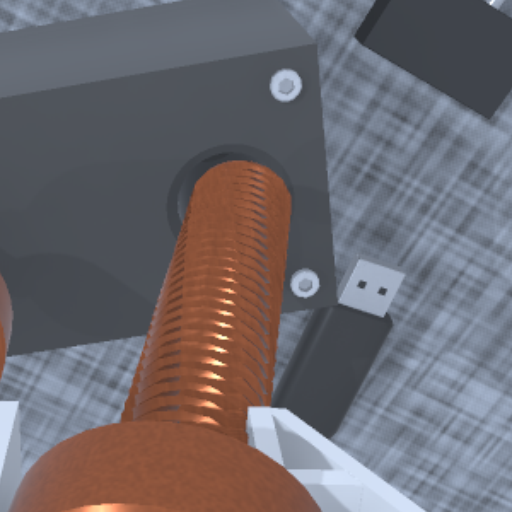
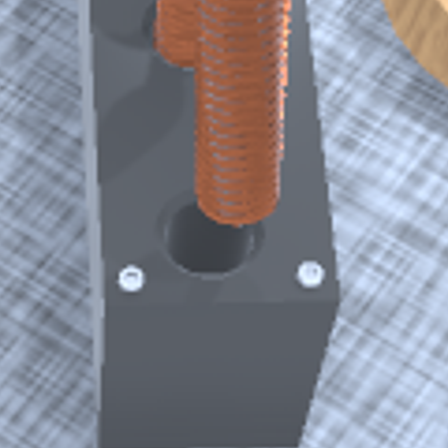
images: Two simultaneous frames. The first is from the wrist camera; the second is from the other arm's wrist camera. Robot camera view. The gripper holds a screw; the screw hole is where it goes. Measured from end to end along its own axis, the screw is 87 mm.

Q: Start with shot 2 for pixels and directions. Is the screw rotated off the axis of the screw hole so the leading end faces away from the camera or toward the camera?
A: Toward
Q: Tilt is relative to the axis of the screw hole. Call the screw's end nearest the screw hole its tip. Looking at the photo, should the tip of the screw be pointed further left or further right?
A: It should be pointed further left.
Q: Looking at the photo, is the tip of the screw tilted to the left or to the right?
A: To the right.
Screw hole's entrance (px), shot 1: (230, 206)
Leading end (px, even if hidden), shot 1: (240, 205)
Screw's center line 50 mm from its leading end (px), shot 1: (201, 394)
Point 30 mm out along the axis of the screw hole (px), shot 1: (252, 280)
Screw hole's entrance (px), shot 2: (209, 231)
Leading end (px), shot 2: (237, 198)
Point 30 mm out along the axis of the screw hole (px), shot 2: (223, 132)
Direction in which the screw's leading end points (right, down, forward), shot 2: [0.07, 0.56, 0.82]
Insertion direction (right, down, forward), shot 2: [-0.01, 0.38, 0.92]
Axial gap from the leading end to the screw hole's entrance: 11.7 mm
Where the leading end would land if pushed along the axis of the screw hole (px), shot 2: (231, 234)
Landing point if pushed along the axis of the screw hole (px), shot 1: (232, 181)
